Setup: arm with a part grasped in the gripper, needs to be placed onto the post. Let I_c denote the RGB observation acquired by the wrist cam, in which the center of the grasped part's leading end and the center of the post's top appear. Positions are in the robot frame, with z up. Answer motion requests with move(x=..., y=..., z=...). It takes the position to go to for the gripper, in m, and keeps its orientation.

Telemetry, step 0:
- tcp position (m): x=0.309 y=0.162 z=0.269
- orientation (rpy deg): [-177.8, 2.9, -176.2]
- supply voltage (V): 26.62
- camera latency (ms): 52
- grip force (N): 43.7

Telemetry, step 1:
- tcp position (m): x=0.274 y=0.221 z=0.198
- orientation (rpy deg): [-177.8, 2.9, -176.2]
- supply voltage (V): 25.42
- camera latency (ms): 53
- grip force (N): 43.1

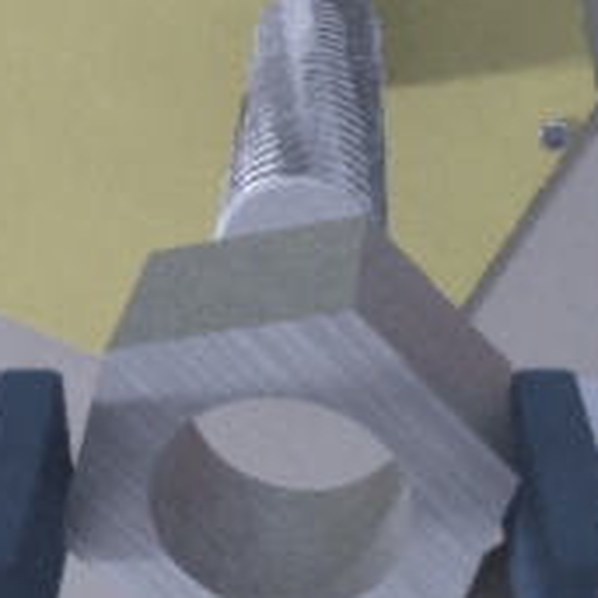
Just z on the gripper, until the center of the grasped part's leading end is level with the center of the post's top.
move(x=0.274, y=0.221, z=0.159)
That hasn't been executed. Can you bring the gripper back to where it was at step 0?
move(x=0.309, y=0.162, z=0.269)
